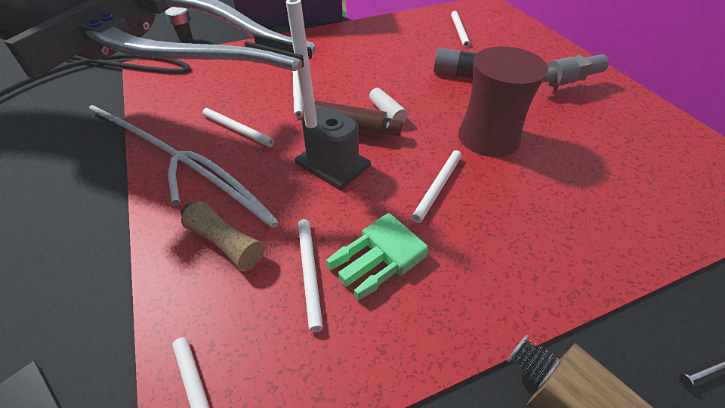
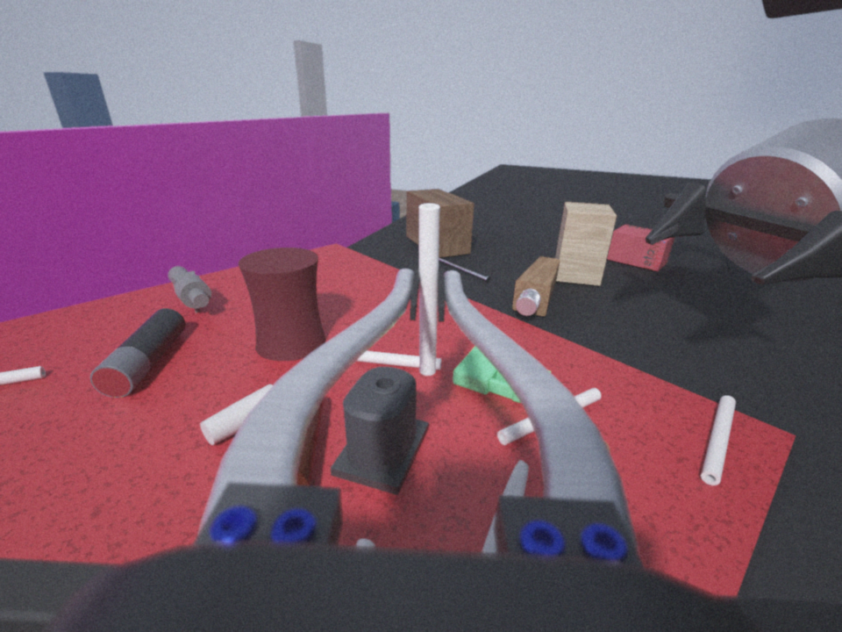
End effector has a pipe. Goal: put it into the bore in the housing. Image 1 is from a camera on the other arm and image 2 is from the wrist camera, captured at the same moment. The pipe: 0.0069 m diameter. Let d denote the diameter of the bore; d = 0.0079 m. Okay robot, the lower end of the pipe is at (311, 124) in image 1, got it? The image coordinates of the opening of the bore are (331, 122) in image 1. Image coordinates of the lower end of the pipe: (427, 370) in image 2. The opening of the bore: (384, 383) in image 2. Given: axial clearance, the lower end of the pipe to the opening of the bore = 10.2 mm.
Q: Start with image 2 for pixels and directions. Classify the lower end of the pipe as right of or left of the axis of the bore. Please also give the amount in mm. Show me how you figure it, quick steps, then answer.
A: Lower end at (427, 370), bore at (384, 383)
Gap along the axis ≈ 10.2 mm
Pushed straight in, it lands at (427, 390)
Its miss has a component of 42.2 px right
Scale that way ≈ 2.3 px/mm
Offset = 42.2 / 2.3 = 18.3 mm
Answer: 18.3 mm right
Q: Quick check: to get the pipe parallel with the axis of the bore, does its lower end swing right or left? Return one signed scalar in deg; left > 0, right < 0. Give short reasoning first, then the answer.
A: Lower end at (427, 370)
50 mm back along its center line: (428, 258)
If it were straight, that would be at (431, 256)
The difference has a component of 2.5 px left
At about 2.76 px/mm, that's 2.5 / 2.76 = 0.9 mm
Its top leans asin(0.9 / 50) = 1° that way, so its lower end points right
Answer: +1
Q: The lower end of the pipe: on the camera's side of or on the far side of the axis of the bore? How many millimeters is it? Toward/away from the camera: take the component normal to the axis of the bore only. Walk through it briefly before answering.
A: Image 2: lower end at (427, 370), bore at (384, 383)
Image 1: lower end at (311, 124), bore at (331, 122)
Let g be the gap along the axis, d the offset away from image 2's camera, and s the offset to the right in image 2
s ≈ 18.3 mm
In image 2 it looks 4.7 mm out along the axis: 0.81 g + 0.59 d - 0.04 s = 4.7
In image 1 it looks -12.0 mm across the axis (right is positive): 0.91 d - 0.41 s = -12.0
Solving: g = 10.3 mm, d = -4.9 mm
Answer: 4.9 mm to the camera's side
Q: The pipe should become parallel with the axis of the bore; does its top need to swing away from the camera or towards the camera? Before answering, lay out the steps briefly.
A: If it were straight, the pipe would be seen about 55° from end-on
It's seen about 53° from end-on
Its top leans 55 - 53 = 2° towards the camera, so its lower end points away from the camera
Answer: Away
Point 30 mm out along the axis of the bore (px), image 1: (328, 79)
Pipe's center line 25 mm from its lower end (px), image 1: (305, 86)
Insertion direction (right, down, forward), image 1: [0.00, 0.67, 0.74]
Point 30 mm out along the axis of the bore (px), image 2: (383, 323)
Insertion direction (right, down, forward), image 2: [-0.02, 0.88, 0.47]
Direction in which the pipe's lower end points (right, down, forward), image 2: [0.00, 0.87, 0.50]
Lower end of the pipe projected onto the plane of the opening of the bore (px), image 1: (313, 138)
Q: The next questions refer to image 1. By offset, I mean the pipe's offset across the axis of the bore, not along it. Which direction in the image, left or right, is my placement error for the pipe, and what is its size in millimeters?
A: Left, 12.4 mm
